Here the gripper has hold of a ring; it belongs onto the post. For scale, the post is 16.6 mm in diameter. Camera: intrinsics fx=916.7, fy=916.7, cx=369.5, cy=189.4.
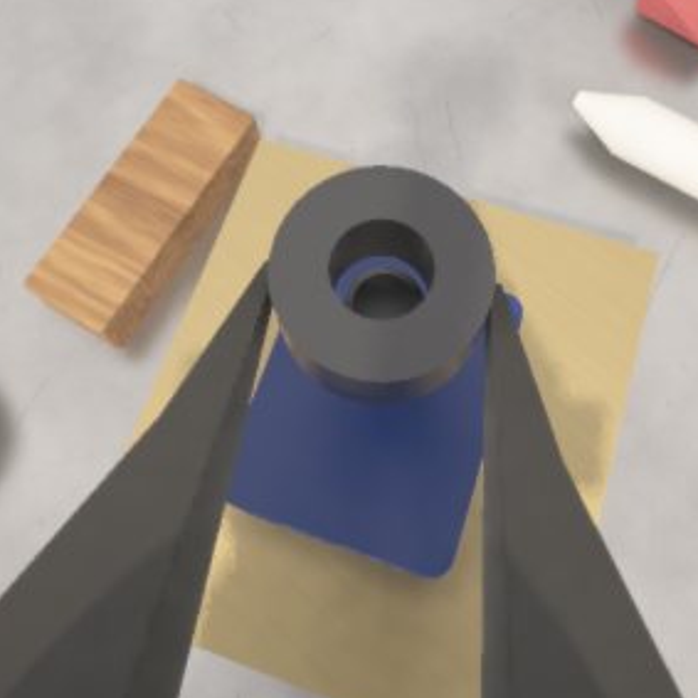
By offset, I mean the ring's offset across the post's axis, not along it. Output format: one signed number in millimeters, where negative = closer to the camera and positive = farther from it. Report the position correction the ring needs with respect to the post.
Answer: 2

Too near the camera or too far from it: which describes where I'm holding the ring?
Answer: Too near the camera.

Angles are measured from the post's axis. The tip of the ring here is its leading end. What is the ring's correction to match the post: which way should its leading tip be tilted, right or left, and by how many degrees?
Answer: Right, 2 degrees

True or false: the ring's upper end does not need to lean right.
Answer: true
